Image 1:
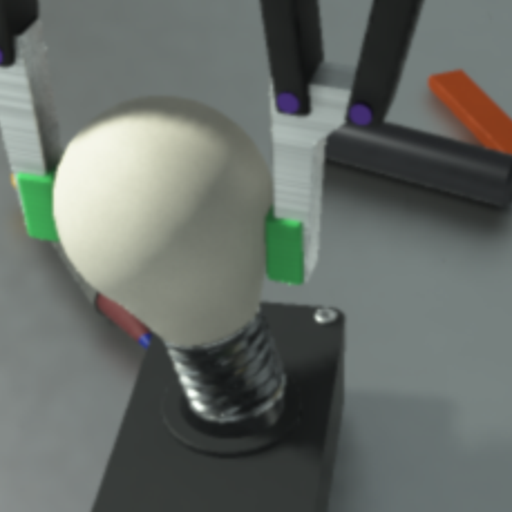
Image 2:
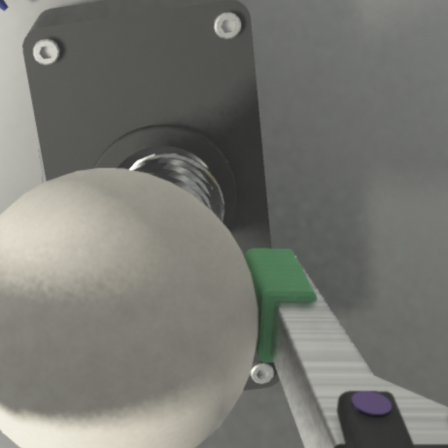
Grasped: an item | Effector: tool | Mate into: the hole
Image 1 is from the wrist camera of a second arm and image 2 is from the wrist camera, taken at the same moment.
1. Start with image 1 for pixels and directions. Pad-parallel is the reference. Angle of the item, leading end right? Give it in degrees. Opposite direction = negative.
15
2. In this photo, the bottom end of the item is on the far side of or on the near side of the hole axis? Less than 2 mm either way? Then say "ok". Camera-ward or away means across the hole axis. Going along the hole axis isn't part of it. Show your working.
Image 1: leading end at (240, 393), hole at (232, 401)
Image 2: leading end at (171, 203), hole at (161, 199)
Let g be the gap along the axis, d the offset away from image 1's camera, and s the offset to the right in image 1
s ≈ 2.1 mm
In image 1 it looks 2.1 mm out along the axis: 0.72 g + 0.69 d = 2.1
In image 2 it looks 1.3 mm out along the axis: 0.37 g - 0.91 d - 0.16 s = 1.3
Solving: g = 3.3 mm, d = -0.4 mm
Final answer: ok
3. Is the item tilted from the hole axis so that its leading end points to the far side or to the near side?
Near side
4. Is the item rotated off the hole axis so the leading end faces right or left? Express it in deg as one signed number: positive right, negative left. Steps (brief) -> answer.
Leading end at (240, 393)
50 mm back along its center line: (176, 230)
If it were straight, that would be at (229, 236)
The difference has a component of 53.2 px left
At about 4.41 px/mm, that's 53.2 / 4.41 = 12.1 mm
Its rear end leans asin(12.1 / 50) = 14° that way, so its leading end points right
Final answer: 14
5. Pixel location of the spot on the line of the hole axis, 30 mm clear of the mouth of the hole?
(225, 313)
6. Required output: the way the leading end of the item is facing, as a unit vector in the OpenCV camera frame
[0.19, 0.75, 0.63]
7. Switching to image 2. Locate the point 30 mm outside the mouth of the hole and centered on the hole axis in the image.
(171, 253)
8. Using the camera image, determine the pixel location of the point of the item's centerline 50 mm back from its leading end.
(117, 298)
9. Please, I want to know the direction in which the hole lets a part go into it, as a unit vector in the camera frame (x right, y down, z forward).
[0.01, -0.30, 0.95]
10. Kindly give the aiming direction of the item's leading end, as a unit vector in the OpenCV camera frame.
[0.27, -0.26, 0.92]
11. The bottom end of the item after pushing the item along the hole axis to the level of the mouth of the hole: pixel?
(170, 197)
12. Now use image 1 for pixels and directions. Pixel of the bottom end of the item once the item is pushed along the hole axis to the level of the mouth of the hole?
(240, 402)
